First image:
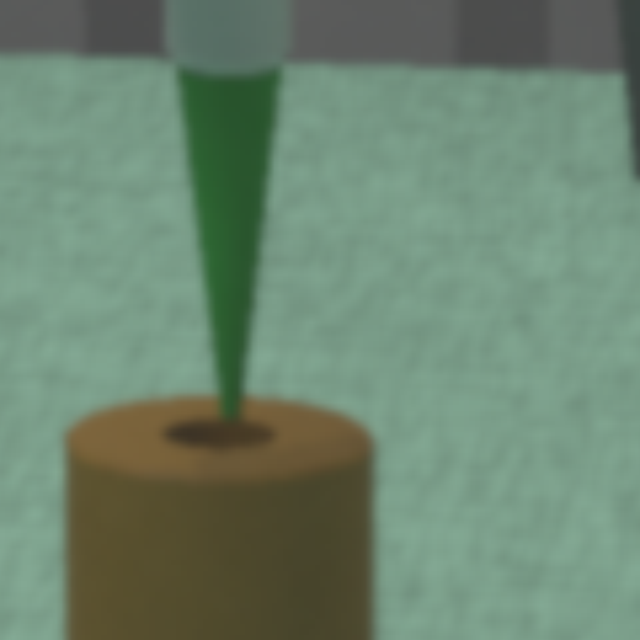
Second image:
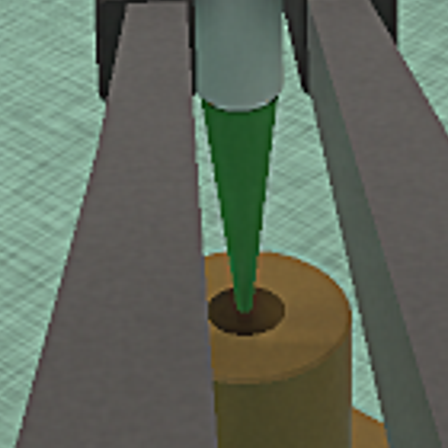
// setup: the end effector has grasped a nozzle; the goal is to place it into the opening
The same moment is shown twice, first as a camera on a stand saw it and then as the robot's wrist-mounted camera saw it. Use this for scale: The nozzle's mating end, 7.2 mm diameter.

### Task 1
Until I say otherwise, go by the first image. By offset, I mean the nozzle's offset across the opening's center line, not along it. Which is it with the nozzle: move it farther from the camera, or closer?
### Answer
Move it farther from the camera, 1 mm.
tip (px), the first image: (231, 416)
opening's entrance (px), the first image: (219, 433)
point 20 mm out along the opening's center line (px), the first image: (217, 139)
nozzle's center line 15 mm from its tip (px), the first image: (229, 195)
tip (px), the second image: (244, 307)
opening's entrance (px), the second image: (245, 310)
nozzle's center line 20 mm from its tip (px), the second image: (240, 128)
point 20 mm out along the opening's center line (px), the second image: (241, 133)
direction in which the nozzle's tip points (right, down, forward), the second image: [0.03, 0.93, 0.37]
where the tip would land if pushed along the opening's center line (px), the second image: (244, 321)
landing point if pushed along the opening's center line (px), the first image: (231, 439)
